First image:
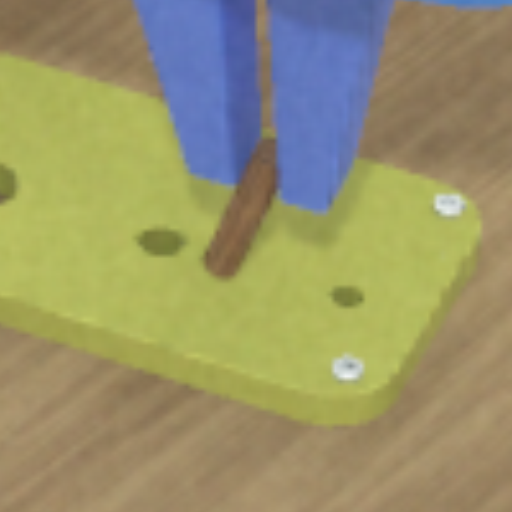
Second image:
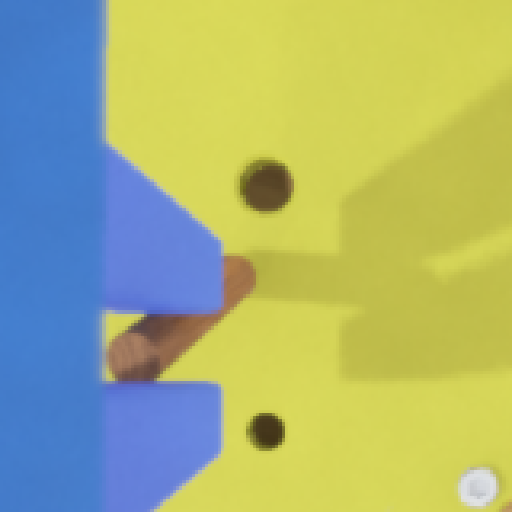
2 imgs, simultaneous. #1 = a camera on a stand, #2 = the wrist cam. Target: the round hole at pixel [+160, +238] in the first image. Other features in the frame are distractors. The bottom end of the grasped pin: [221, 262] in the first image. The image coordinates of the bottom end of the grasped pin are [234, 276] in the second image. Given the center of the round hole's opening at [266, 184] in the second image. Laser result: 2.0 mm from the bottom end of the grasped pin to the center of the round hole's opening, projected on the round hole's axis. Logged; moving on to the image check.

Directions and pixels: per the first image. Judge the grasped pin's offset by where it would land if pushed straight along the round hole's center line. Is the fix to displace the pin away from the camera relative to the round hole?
Yes

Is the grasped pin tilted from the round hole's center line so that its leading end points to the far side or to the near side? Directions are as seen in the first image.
Far side

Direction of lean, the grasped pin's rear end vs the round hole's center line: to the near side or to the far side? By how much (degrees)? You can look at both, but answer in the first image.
Near side, 17 degrees

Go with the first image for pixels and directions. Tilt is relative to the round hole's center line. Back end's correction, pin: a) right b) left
b

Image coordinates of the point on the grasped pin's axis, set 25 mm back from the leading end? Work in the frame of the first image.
[268, 164]

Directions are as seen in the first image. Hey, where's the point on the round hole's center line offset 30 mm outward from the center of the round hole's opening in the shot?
[164, 66]

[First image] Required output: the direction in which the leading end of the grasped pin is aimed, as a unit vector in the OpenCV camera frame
[-0.09, 0.62, 0.78]

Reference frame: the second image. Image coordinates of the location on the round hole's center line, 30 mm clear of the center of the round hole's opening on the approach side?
[223, 135]

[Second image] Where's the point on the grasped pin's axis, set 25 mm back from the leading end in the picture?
[145, 350]

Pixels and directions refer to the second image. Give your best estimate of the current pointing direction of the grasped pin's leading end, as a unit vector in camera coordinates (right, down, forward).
[0.37, -0.31, 0.88]

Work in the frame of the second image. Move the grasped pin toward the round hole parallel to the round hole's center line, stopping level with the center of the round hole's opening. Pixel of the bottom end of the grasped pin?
[236, 277]

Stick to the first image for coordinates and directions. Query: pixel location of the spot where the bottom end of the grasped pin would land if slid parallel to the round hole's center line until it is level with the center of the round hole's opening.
[221, 274]
